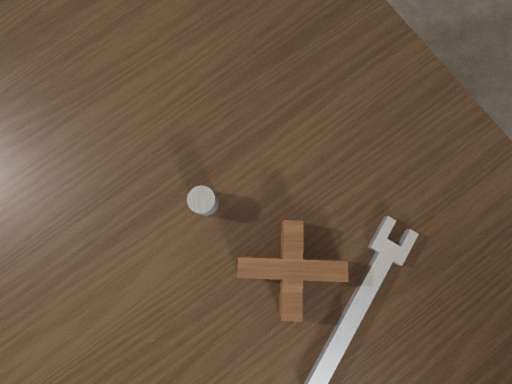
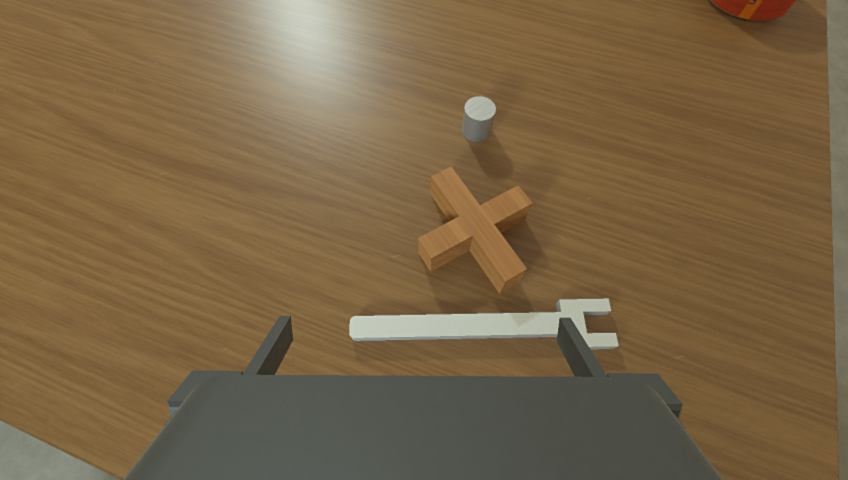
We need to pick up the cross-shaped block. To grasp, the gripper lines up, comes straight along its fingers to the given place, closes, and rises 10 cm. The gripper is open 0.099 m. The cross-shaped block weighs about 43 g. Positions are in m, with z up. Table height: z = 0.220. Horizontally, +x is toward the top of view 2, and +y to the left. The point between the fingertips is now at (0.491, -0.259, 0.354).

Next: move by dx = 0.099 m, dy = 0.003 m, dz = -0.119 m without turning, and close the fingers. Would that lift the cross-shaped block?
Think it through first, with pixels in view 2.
Open fingertips: (351, 232) and (488, 233)
Their height above the table: 0.015 m
Way in: a finger hits the cross-shaped block at (497, 248).
Answer: No

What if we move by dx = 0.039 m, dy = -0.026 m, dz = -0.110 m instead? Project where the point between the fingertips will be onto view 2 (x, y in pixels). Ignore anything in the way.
(465, 310)

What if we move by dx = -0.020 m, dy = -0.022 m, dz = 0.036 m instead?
(505, 368)

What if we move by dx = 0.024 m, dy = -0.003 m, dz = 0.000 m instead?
(433, 267)

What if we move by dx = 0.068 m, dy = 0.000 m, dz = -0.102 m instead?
(424, 264)

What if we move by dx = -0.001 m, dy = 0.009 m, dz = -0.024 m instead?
(403, 345)

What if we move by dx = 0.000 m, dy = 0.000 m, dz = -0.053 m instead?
(424, 355)

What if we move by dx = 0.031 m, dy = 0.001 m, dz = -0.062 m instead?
(422, 299)
